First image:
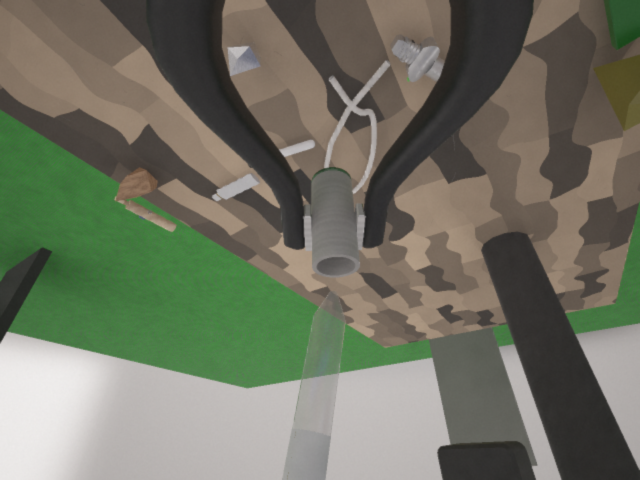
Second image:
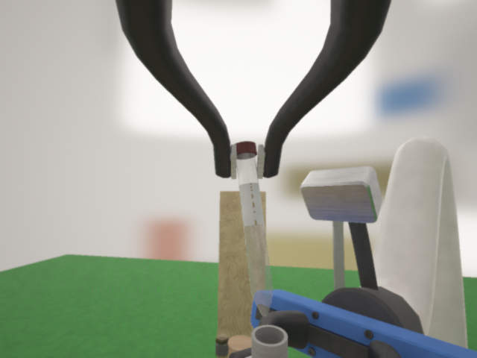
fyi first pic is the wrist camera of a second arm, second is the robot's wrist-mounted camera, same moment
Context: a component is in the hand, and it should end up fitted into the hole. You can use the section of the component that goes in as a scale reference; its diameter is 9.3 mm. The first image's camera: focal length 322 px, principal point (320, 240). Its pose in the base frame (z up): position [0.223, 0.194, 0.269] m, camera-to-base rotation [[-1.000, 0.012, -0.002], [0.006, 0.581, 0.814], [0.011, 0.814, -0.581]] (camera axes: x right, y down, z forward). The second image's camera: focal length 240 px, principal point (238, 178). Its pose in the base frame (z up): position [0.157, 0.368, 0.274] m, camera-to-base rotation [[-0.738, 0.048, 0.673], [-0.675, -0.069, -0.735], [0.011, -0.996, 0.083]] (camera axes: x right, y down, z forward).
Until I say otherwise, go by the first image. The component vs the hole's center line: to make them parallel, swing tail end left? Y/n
no
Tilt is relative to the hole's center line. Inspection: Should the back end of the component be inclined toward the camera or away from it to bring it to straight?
The back end should be inclined 3.5° away from the camera.
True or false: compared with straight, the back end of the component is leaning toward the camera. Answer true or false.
true
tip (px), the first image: (333, 292)
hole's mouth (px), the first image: (335, 266)
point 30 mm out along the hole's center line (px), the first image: (341, 367)
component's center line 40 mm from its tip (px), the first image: (308, 447)
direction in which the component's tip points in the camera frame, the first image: [0.17, -0.80, 0.58]
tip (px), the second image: (265, 315)
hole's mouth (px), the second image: (269, 334)
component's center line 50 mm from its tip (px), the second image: (250, 197)
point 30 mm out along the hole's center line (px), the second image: (268, 261)
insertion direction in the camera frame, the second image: [0.01, 1.00, -0.05]
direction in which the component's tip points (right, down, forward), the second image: [0.11, 0.97, -0.21]
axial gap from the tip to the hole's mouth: 8.1 mm
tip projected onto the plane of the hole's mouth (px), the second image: (265, 335)
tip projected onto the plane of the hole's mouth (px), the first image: (332, 268)
